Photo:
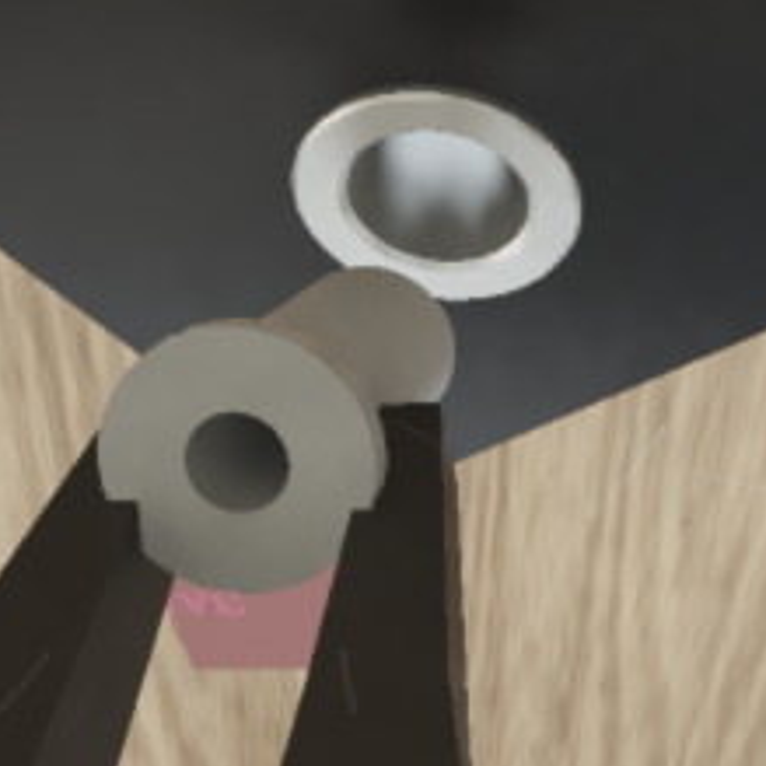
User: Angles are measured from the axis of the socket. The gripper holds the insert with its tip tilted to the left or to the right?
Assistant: The tip is tilted to the right.

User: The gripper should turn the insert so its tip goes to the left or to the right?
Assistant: So the tip goes to the left.

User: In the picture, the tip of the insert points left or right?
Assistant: right

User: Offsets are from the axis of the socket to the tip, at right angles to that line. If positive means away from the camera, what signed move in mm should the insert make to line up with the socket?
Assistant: +3.2 mm

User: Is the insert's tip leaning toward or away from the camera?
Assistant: It's leaning away from the camera.

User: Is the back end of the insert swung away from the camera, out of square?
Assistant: No

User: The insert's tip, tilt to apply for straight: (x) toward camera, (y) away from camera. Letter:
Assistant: x

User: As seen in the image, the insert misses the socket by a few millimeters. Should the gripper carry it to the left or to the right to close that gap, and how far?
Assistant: To the right, 2.4 mm
